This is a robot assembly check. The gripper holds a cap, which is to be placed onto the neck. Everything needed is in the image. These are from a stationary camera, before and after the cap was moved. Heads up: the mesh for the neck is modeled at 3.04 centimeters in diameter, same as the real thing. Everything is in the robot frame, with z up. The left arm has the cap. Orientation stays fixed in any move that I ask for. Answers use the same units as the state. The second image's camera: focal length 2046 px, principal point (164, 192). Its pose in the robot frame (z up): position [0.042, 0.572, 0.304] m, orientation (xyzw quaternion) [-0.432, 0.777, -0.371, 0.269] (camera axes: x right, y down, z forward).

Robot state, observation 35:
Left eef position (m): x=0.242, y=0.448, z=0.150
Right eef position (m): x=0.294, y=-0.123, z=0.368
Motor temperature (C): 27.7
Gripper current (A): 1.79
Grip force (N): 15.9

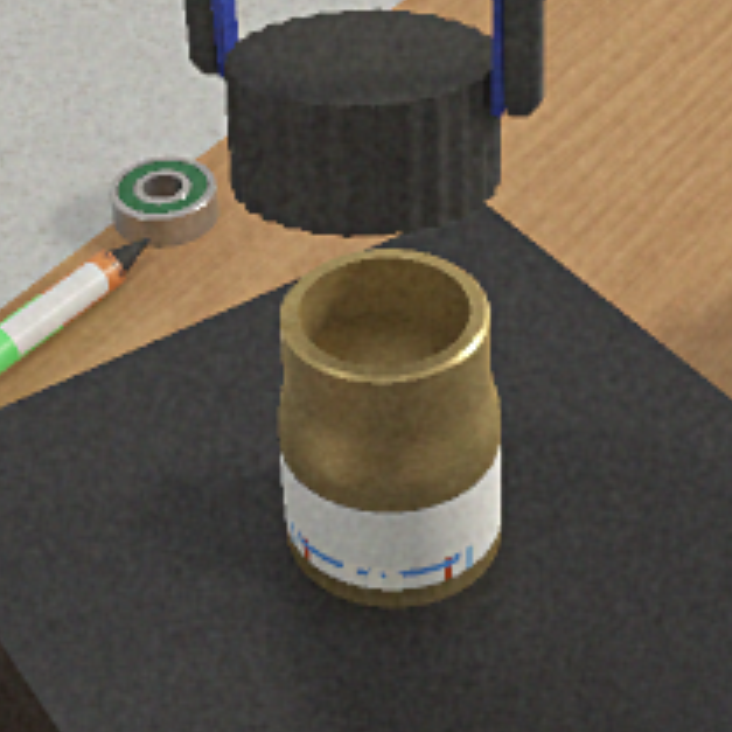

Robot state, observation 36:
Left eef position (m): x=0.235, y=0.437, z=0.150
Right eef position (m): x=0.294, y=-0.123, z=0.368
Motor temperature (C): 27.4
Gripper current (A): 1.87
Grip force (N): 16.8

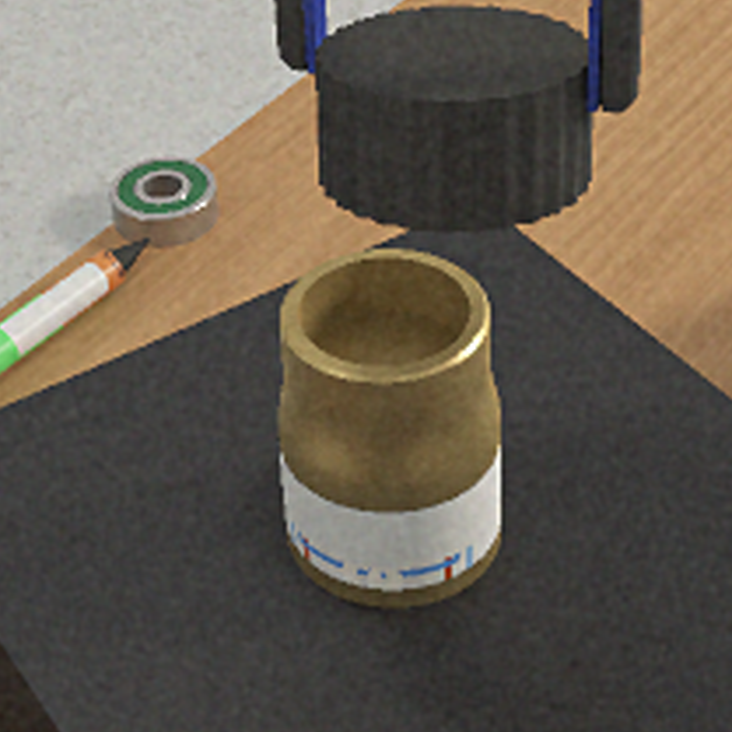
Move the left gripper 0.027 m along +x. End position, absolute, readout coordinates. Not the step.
x=0.262, y=0.437, z=0.150

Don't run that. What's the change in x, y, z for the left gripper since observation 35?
x=-0.007, y=-0.011, z=0.000

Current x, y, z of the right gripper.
x=0.294, y=-0.123, z=0.368
